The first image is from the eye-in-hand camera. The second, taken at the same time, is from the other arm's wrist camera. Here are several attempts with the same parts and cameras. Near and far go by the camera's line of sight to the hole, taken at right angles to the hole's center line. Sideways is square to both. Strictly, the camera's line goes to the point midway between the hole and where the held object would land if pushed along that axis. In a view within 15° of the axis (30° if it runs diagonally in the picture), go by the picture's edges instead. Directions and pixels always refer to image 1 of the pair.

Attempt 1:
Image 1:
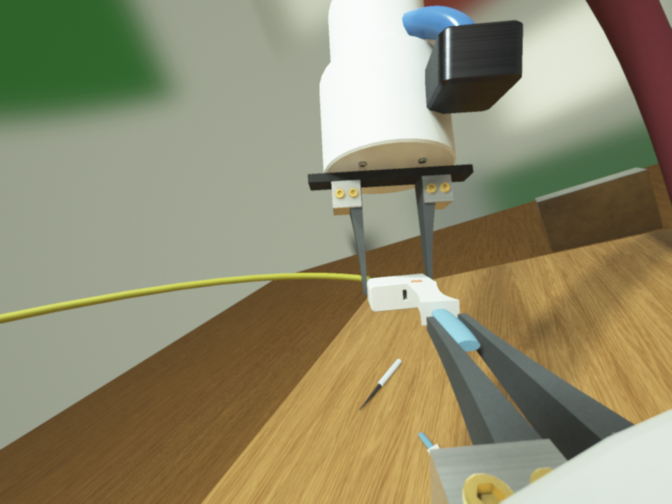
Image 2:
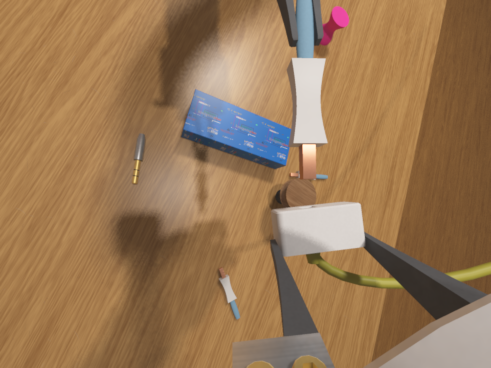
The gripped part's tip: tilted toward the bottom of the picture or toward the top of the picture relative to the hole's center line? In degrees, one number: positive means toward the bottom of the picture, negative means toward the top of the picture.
1

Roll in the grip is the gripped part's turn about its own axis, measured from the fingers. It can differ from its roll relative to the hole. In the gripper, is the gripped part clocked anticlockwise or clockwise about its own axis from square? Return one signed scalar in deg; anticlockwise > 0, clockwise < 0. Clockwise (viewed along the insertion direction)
-1
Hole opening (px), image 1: (408, 294)

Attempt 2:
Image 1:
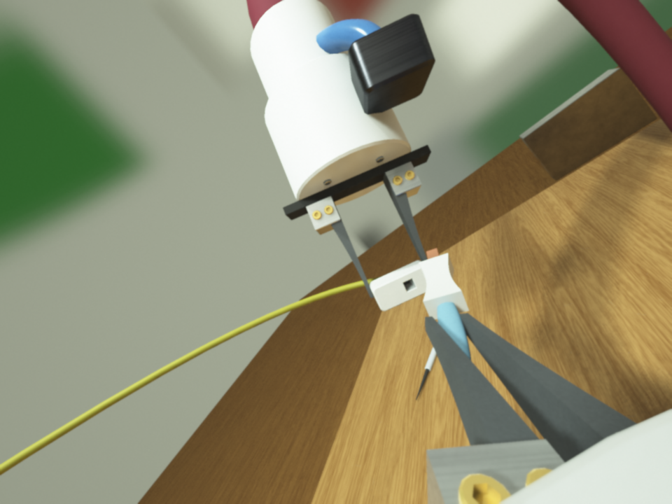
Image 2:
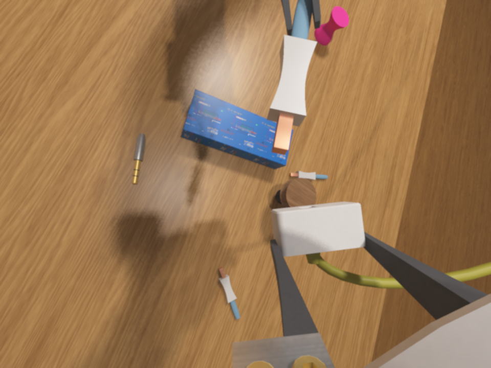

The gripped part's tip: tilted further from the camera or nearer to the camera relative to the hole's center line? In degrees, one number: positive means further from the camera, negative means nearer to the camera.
2

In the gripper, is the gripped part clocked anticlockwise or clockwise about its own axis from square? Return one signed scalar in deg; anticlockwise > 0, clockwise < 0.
20
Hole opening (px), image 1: (409, 285)

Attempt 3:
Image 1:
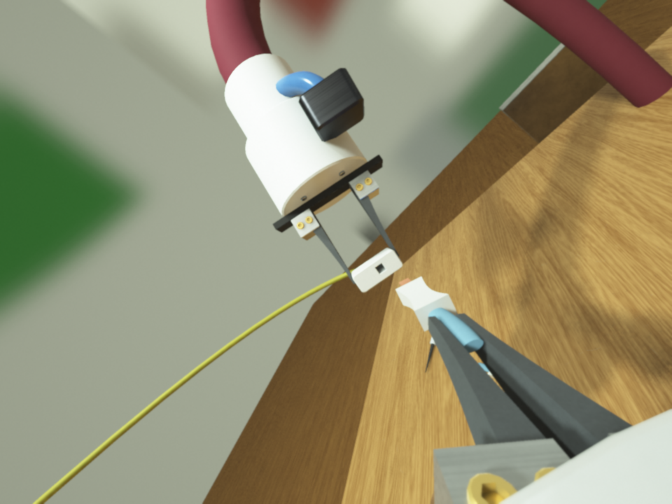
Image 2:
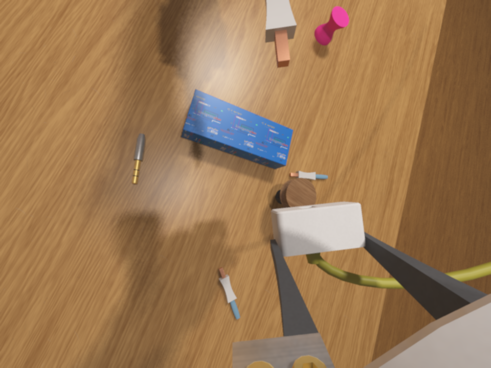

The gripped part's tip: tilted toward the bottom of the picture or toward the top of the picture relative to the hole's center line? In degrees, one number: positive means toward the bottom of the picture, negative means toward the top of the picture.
0
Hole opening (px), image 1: (380, 268)

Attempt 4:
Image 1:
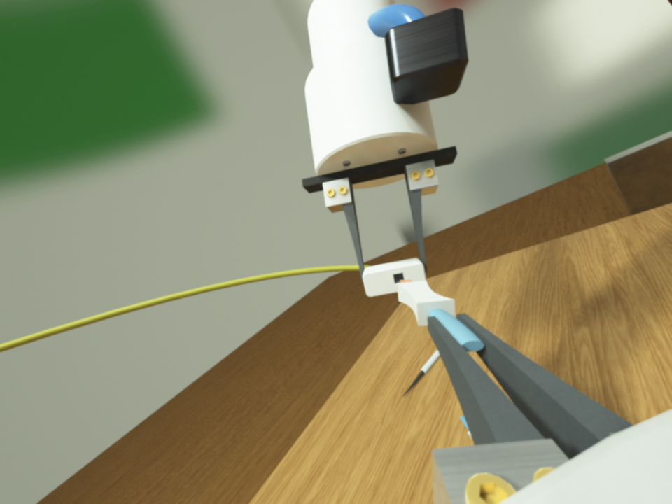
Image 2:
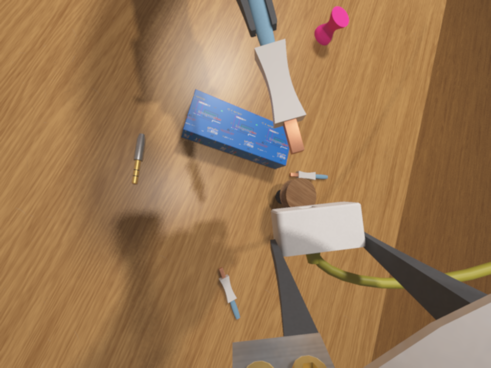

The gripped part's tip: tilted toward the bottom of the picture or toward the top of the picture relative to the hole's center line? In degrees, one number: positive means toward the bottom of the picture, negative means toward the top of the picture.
2
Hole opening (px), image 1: (399, 278)

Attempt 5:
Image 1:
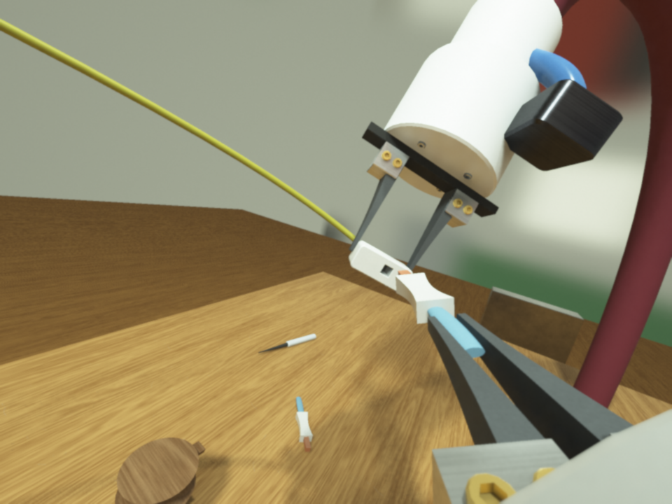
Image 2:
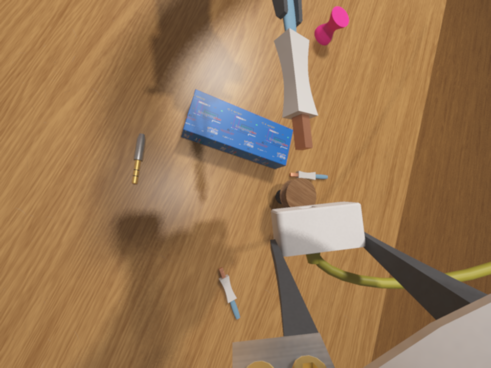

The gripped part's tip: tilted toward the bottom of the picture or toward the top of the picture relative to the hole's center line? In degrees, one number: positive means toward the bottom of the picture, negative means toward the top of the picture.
0

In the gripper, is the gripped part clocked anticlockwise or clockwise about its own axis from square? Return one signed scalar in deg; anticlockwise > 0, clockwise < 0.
0
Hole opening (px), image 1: (386, 271)
